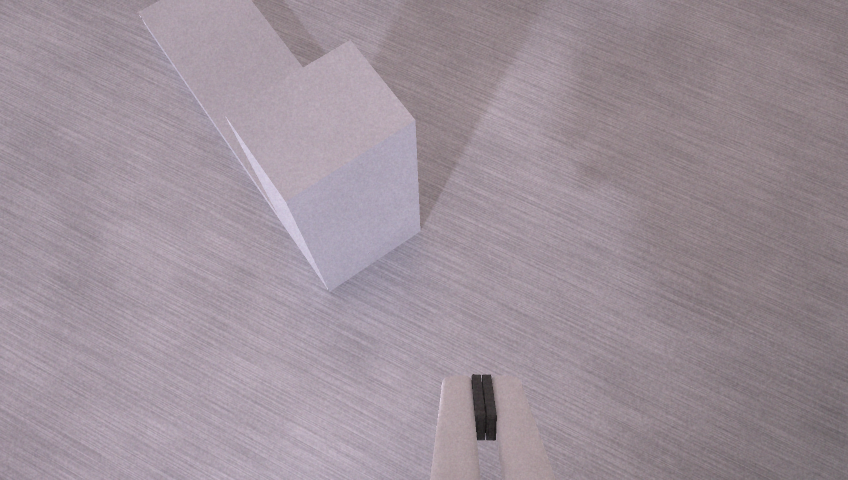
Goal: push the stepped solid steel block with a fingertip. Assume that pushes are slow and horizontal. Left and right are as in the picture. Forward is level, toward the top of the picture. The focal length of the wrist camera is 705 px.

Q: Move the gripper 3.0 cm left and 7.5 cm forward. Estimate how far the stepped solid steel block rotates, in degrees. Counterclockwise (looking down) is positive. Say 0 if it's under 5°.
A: 9
